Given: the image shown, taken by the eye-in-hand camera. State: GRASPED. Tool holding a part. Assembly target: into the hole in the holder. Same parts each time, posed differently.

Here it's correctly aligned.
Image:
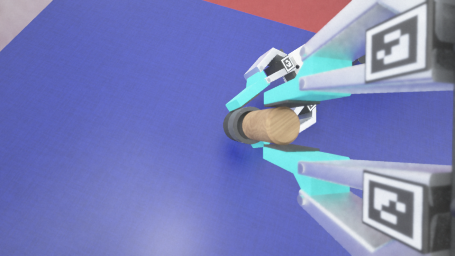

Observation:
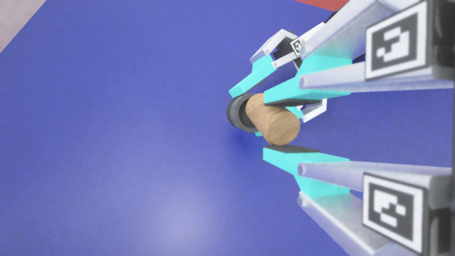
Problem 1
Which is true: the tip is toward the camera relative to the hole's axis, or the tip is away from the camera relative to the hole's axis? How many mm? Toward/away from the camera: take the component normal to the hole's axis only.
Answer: 3.5 mm away

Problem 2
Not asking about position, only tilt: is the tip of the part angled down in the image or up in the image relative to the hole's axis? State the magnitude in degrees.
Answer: 19 degrees up
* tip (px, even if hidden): (259, 106)

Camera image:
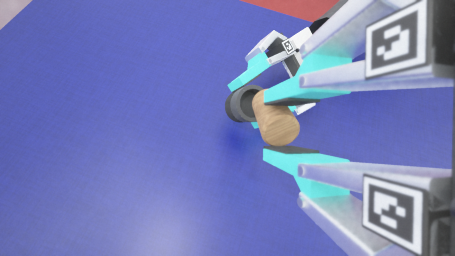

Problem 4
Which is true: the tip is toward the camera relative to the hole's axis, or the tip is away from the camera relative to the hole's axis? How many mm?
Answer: 3.7 mm away

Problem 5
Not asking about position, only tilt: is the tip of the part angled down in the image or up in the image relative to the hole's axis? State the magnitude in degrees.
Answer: 27 degrees up
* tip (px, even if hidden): (266, 101)

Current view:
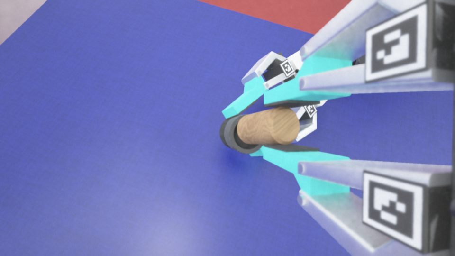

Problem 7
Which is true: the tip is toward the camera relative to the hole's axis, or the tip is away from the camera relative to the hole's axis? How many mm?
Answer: 0.5 mm toward

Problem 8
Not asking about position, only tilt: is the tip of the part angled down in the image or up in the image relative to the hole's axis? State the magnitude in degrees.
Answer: 6 degrees down
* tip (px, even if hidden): (249, 129)

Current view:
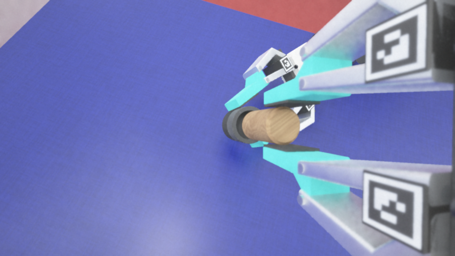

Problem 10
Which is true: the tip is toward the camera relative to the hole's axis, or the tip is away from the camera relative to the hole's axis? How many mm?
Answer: 0.3 mm away

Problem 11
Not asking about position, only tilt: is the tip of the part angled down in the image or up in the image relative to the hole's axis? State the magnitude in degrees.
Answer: 0 degrees
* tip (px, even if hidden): (255, 125)

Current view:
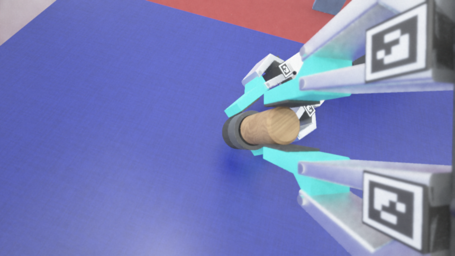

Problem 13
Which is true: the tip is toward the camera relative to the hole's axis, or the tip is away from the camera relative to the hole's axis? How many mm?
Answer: 0.2 mm away

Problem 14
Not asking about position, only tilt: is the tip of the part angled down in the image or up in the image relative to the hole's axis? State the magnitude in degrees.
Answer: 0 degrees
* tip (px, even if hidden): (253, 129)

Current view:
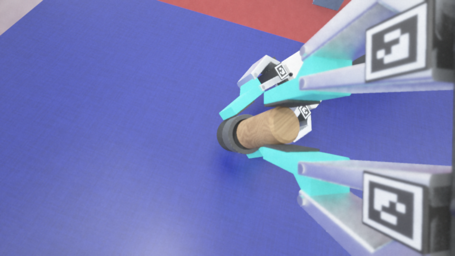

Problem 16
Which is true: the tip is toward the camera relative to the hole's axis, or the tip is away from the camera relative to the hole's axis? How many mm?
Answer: 0.6 mm away

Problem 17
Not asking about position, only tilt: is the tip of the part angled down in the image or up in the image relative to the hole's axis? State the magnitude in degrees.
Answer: 7 degrees down
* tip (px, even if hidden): (248, 134)

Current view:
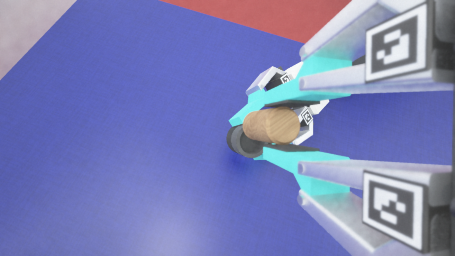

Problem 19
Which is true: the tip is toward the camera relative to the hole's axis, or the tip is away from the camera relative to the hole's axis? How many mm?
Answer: 9.7 mm toward

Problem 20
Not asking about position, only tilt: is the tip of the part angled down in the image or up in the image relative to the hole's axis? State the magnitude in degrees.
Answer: 0 degrees
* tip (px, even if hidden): (255, 125)
